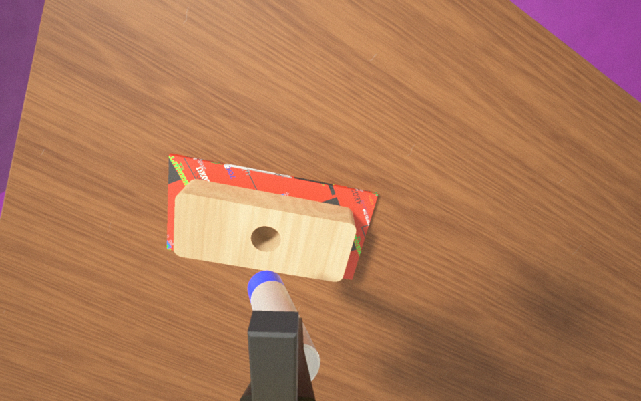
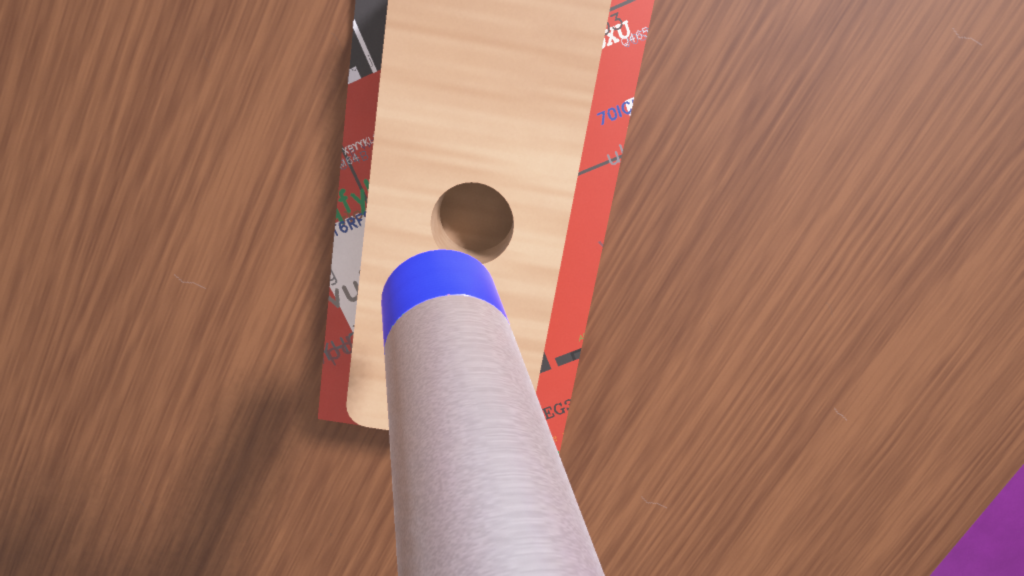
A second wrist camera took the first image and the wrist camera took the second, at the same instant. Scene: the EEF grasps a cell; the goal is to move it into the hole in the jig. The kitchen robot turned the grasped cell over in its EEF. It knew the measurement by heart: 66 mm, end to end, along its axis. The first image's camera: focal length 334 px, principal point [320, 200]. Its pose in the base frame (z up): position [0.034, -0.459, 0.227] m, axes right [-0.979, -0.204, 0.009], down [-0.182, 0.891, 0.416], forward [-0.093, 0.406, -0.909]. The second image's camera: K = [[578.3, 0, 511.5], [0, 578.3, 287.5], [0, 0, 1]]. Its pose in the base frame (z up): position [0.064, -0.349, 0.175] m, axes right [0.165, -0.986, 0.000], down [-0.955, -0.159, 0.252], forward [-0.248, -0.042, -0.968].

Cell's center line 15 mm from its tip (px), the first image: [270, 299]
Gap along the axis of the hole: 43.3 mm
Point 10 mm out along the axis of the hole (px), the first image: [263, 247]
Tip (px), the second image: [439, 298]
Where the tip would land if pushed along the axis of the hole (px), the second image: [461, 248]
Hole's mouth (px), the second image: [472, 224]
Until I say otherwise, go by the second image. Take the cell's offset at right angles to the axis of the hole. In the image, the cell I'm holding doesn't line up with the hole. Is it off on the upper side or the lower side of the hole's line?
lower
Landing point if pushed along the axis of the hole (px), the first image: [274, 242]
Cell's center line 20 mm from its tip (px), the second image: [456, 379]
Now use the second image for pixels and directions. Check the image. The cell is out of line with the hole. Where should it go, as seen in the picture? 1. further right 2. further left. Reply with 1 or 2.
1
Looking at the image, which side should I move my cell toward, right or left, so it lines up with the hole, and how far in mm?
Right, 2.6 mm
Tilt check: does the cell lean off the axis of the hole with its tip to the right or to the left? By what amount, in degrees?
Left, 13°
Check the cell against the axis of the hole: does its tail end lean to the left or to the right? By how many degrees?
Right, 13°
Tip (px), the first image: [265, 286]
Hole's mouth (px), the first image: [265, 239]
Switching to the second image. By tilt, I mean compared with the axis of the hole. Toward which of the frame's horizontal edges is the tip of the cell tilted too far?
Toward the top edge
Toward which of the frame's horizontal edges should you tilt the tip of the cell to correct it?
Toward the bottom edge
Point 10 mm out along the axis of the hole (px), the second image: [469, 231]
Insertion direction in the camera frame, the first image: [-0.01, -0.42, 0.91]
